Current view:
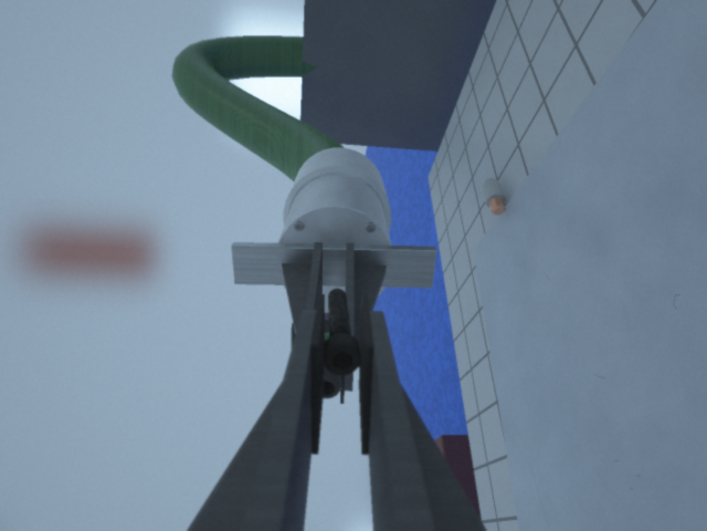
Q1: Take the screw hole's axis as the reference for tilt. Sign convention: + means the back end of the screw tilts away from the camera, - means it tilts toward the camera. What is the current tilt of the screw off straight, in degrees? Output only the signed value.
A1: -4
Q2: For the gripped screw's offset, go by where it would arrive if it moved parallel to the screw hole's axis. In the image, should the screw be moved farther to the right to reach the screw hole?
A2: No
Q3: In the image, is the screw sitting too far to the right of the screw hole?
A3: Yes
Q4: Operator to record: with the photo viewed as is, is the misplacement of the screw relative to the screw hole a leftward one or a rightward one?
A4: Rightward
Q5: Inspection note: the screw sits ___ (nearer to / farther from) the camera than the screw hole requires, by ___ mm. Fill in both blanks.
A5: Nearer to, 32.9 mm
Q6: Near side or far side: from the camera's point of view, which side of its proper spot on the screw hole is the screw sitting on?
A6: Near side
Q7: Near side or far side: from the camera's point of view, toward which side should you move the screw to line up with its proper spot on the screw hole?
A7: Far side
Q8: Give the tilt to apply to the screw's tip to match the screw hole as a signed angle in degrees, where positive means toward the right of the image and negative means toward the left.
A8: +3°
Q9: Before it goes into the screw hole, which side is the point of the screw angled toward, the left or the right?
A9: It's angled toward the left.
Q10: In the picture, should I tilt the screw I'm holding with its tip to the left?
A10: No
